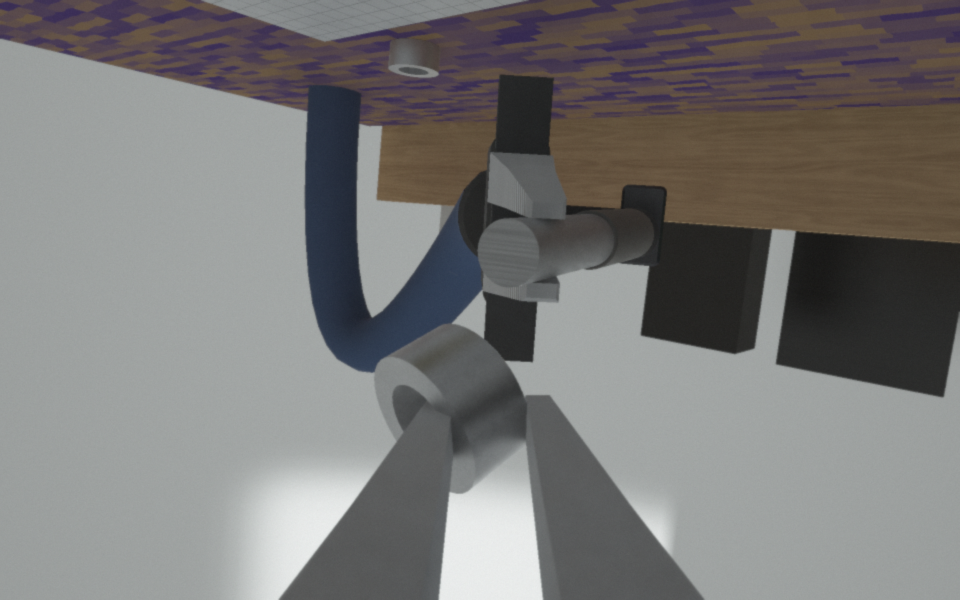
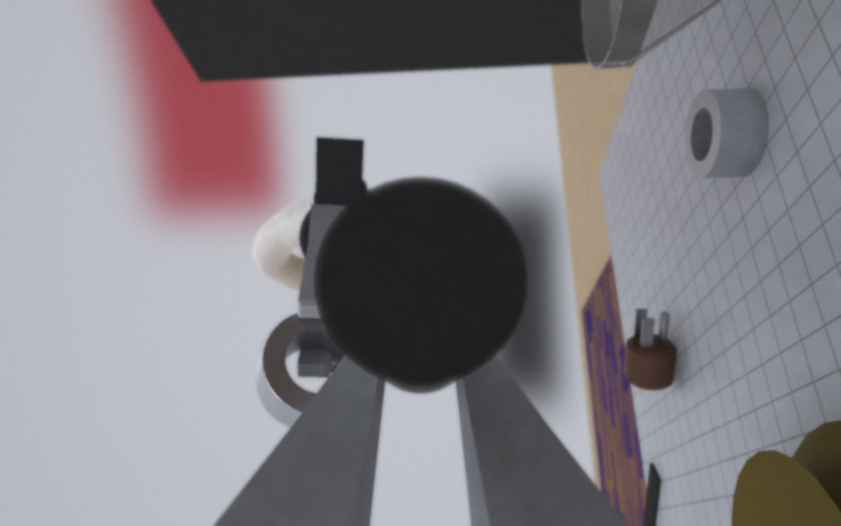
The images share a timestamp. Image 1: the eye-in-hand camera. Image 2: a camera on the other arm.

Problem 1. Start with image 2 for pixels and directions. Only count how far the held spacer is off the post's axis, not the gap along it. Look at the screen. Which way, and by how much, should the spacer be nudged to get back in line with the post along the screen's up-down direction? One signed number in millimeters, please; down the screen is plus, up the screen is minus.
+1.8 mm

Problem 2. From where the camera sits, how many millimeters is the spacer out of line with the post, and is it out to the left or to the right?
33.3 mm, to the left

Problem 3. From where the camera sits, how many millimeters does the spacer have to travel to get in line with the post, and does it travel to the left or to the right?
33.3 mm, to the right

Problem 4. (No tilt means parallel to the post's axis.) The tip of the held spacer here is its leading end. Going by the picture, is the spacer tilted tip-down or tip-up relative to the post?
tip-up

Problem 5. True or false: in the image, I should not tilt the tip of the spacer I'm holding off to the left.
False
